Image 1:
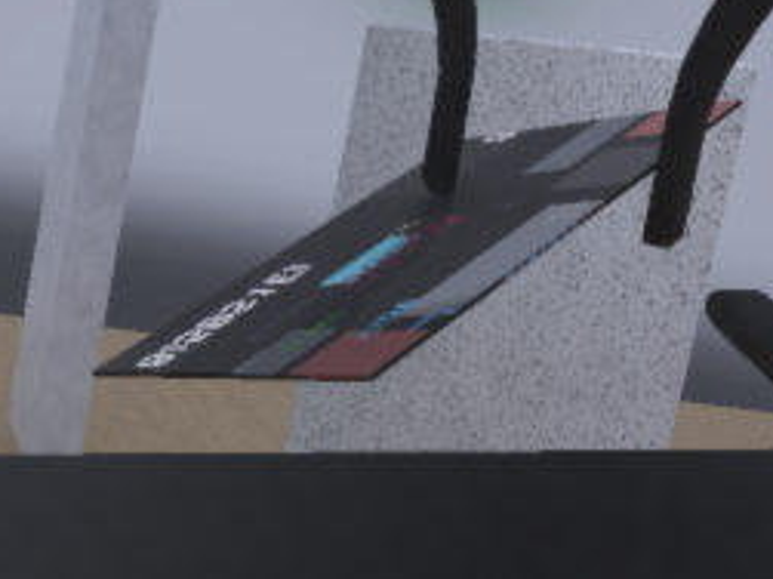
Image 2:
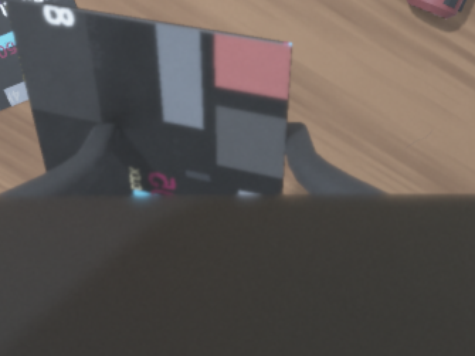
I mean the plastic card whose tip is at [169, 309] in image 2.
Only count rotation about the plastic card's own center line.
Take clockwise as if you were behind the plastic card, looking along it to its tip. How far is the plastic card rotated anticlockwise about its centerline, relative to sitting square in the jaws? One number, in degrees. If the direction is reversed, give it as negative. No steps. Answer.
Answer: -18
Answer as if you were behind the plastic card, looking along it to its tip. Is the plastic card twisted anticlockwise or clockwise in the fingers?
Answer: clockwise
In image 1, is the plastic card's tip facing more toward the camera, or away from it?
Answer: toward
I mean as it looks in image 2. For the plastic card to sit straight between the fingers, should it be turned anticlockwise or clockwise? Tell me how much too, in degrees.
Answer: 18° anticlockwise
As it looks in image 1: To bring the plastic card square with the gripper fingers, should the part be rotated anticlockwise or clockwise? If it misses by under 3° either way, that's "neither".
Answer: clockwise
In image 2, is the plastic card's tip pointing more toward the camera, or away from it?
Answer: away
